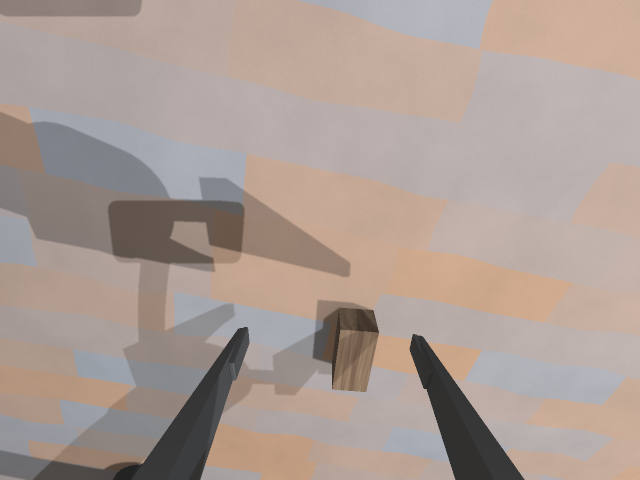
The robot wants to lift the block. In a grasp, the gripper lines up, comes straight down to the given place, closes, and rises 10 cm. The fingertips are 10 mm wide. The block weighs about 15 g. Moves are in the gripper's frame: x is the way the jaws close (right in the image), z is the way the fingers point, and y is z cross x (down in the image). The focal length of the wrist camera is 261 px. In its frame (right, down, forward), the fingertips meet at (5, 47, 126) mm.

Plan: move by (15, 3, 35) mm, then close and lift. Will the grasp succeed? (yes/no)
no

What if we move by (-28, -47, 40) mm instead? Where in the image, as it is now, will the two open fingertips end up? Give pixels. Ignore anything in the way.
(212, 215) and (353, 220)
